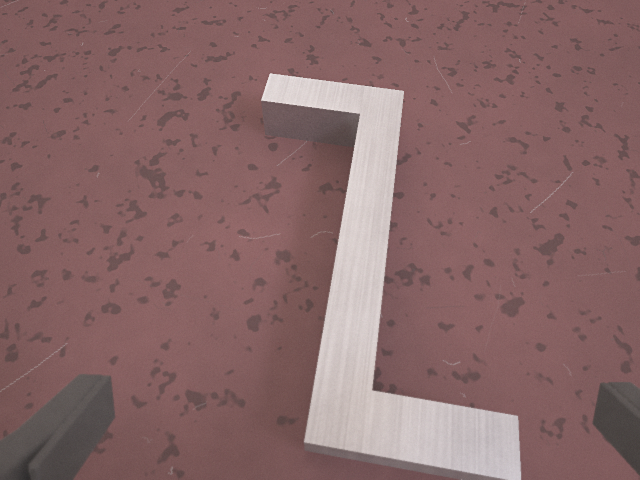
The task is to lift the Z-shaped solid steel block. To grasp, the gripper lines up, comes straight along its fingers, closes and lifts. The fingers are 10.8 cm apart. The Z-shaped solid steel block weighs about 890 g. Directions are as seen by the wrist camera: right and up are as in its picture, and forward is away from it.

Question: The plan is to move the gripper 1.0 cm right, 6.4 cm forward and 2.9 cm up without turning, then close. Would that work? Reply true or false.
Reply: false
